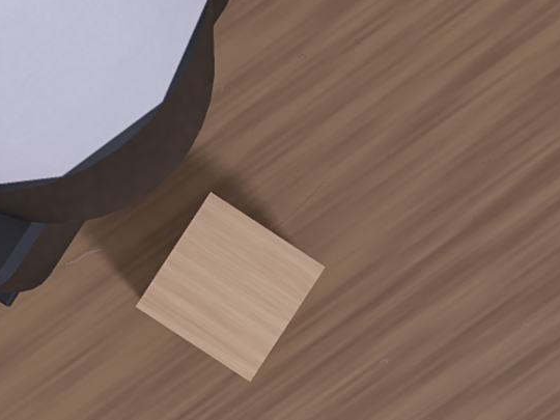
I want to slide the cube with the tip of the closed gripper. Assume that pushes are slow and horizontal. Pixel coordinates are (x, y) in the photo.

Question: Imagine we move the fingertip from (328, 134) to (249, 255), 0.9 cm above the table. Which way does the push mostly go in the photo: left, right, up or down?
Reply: down

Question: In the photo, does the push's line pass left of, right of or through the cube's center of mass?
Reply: Through it

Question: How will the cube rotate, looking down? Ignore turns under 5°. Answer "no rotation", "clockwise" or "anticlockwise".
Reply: no rotation
